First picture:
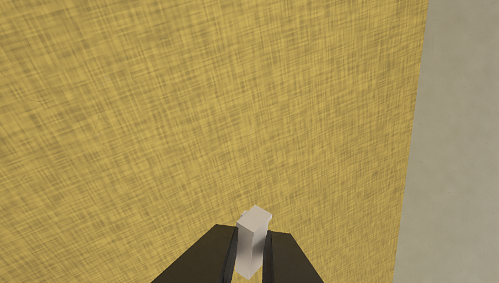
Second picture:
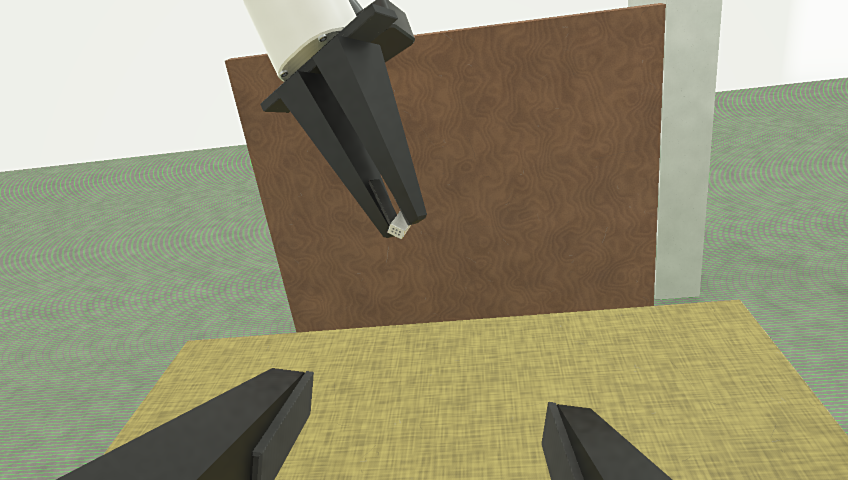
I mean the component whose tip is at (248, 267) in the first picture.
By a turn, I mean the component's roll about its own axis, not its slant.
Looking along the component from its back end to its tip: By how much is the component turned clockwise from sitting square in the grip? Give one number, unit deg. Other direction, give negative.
31
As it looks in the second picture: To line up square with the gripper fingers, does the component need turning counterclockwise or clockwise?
clockwise
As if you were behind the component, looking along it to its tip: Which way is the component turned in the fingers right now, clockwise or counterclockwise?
clockwise
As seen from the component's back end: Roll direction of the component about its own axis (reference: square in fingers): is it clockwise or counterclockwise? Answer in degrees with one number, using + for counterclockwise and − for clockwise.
-31
